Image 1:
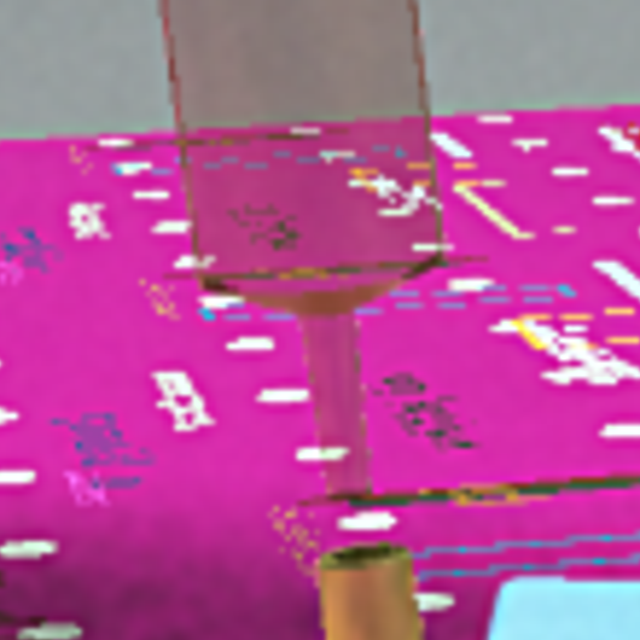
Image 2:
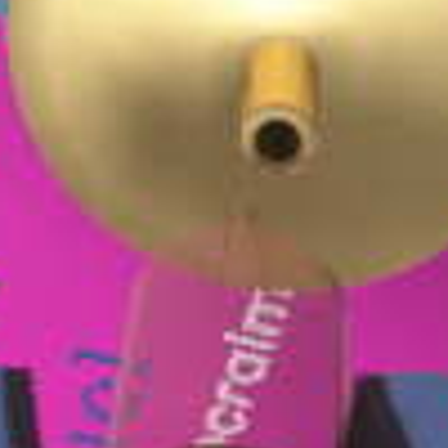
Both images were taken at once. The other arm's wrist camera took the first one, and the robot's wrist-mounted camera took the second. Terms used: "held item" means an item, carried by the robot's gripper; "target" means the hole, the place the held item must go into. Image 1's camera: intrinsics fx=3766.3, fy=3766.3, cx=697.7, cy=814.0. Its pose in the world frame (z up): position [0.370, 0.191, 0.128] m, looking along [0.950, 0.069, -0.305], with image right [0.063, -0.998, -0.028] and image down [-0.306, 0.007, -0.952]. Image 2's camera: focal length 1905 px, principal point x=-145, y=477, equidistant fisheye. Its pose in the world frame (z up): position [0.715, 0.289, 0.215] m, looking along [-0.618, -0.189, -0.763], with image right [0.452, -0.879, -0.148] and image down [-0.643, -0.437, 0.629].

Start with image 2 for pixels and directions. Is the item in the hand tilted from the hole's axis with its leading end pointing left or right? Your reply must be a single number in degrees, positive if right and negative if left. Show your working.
Leading end at x=244, y=222
30 mm back along its center line: x=231, y=409
If it were straight, that would be at x=225, y=408
The difference has a component of 5.9 px right
At about 12.78 px/mm, that's 5.9 / 12.78 = 0.5 mm
Its back end leans asin(0.5 / 30) = 1° that way, so its leading end points left
Answer: -1

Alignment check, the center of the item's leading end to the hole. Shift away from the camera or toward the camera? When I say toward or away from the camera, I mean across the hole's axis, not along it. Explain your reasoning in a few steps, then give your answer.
Image 2: leading end at x=244, y=222, hole at x=277, y=141
Image 1: leading end at x=349, y=495, hole at x=362, y=553
Let g be the gap along the axis, d the offset away from image 2's camera, and s the offset to the right in image 2
s ≈ -2.3 mm
In image 2 it looks 7.6 mm out along the axis: 0.44 g + 0.9 d + 0.01 s = 7.6
In image 1 it looks 4.4 mm out along the axis: 0.98 g - 0.21 d + 0.07 s = 4.4
Solving: g = 5.9 mm, d = 5.6 mm
Answer: Toward
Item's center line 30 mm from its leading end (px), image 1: x=299, y=88
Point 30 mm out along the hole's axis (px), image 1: x=307, y=160
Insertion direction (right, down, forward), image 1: [0.11, 0.95, 0.30]
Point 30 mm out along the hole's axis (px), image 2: x=264, y=310
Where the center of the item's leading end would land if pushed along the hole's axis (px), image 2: x=247, y=192
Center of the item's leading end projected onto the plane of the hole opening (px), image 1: x=360, y=571

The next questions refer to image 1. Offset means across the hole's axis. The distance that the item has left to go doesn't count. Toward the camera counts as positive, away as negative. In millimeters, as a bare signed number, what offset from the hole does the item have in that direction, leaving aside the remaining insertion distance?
6.1

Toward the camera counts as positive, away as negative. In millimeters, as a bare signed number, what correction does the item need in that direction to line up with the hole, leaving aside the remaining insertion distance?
-6.1
